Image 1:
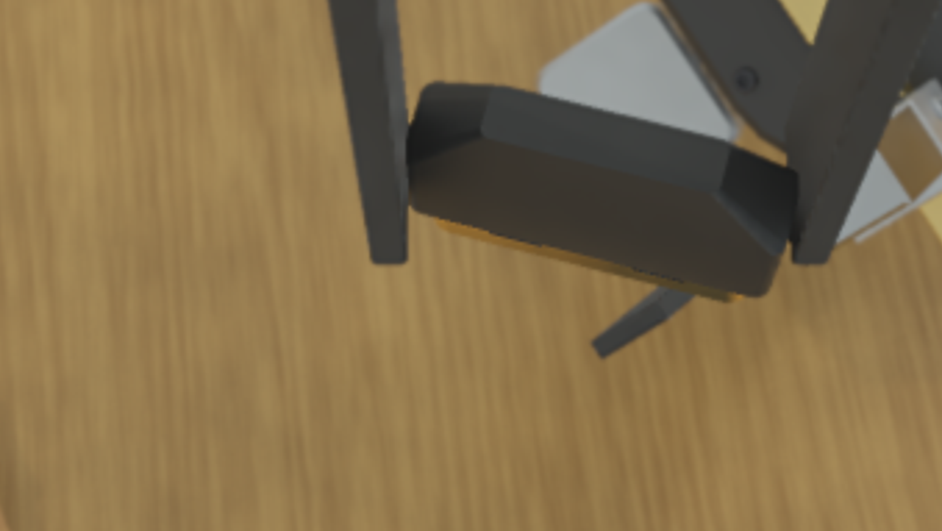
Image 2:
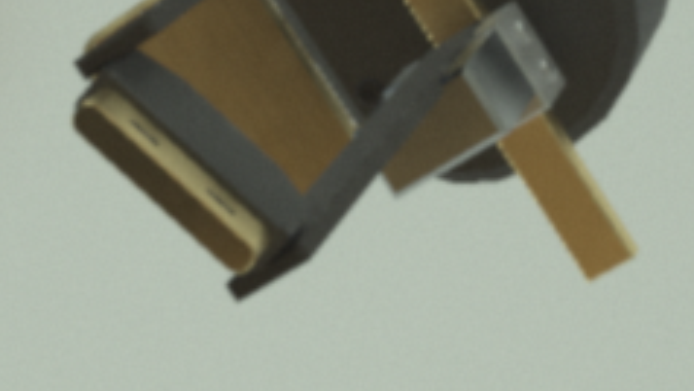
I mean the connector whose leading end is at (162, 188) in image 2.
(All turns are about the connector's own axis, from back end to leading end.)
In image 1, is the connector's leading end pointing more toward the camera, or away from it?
away

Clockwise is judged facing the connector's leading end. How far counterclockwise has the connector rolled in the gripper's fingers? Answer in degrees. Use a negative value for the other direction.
15
